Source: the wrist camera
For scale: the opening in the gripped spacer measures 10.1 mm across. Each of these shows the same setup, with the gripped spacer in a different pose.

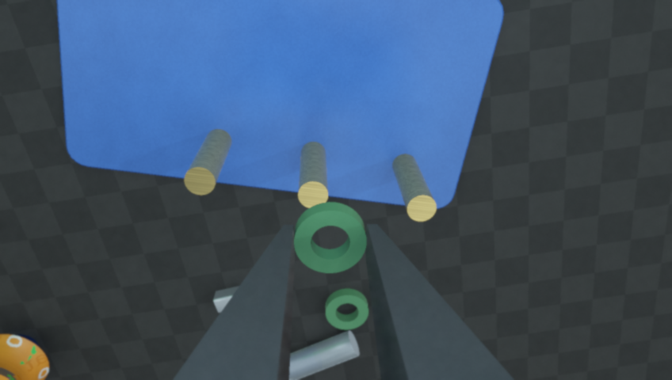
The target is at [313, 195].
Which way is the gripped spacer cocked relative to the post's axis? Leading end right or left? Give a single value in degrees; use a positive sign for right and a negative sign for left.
0
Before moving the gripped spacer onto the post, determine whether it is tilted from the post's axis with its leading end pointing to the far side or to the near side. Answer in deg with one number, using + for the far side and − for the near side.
0
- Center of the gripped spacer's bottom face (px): [329, 232]
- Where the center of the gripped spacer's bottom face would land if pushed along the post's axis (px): [327, 186]

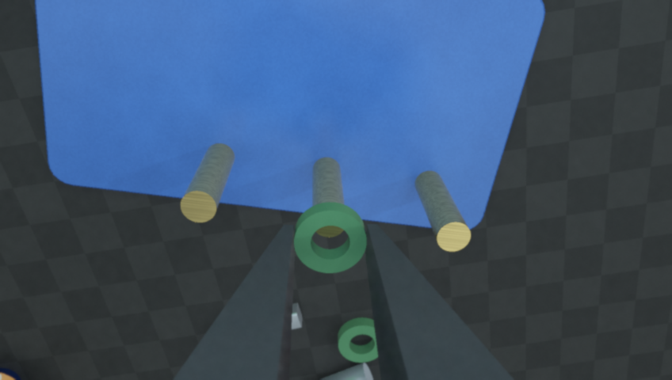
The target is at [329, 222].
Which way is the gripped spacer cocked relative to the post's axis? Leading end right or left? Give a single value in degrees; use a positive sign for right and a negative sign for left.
0
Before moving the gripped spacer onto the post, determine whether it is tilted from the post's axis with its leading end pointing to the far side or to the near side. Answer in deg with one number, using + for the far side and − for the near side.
0
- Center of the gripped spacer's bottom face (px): [329, 232]
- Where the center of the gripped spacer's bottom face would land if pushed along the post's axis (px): [329, 222]

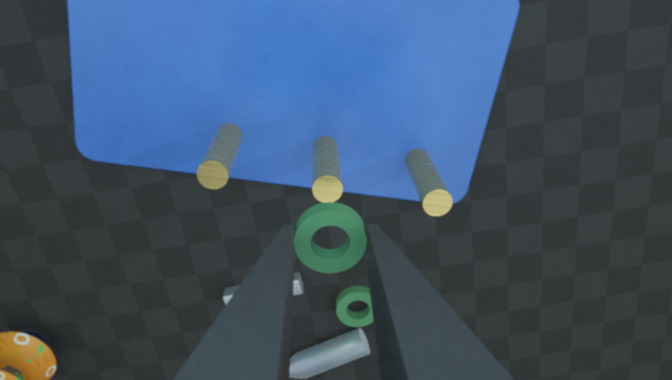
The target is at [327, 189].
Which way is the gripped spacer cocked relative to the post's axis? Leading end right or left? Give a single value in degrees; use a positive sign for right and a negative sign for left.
0
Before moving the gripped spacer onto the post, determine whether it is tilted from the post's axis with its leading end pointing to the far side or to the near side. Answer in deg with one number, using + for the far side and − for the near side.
0
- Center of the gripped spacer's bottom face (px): [329, 232]
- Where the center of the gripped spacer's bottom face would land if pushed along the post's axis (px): [327, 189]

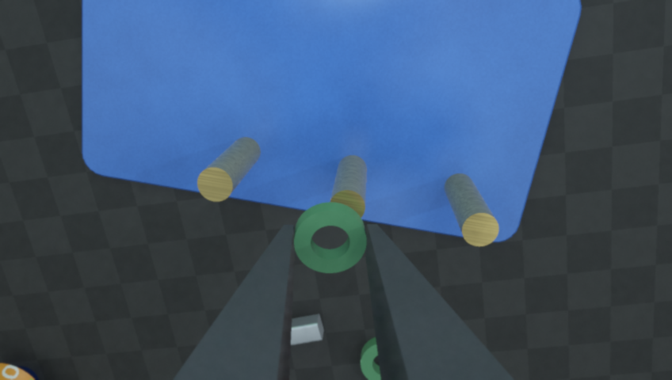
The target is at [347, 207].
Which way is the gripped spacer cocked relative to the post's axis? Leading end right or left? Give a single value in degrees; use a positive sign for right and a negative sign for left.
-7
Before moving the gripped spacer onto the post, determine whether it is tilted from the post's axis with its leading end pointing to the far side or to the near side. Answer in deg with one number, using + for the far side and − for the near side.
-6
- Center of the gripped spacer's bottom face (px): [329, 232]
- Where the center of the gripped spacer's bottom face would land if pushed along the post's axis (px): [330, 230]

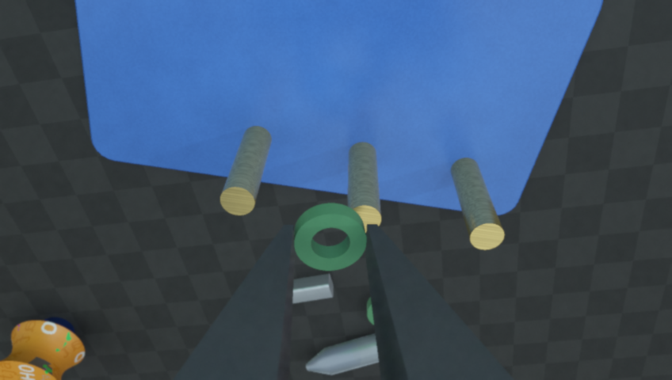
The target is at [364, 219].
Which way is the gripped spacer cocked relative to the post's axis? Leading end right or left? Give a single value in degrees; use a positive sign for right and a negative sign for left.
-6
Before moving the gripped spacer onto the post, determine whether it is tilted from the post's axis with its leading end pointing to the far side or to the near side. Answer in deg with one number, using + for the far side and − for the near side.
0
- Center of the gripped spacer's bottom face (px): [329, 231]
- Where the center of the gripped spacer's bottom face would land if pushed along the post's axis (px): [330, 212]

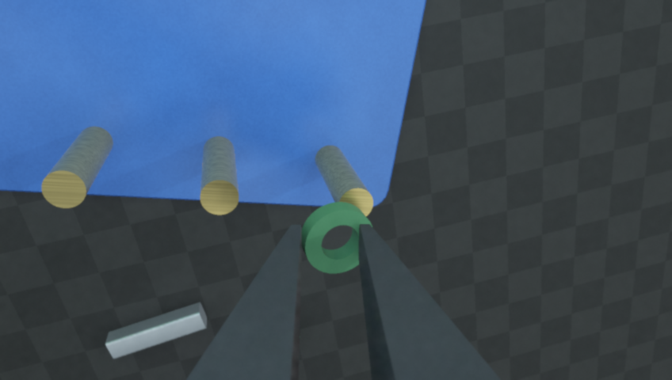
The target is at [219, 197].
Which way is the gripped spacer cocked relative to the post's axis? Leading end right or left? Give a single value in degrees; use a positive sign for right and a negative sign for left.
-6
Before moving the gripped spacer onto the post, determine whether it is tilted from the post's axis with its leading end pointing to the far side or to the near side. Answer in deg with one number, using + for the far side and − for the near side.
-3
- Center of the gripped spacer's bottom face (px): [334, 233]
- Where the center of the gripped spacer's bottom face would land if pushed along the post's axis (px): [332, 229]
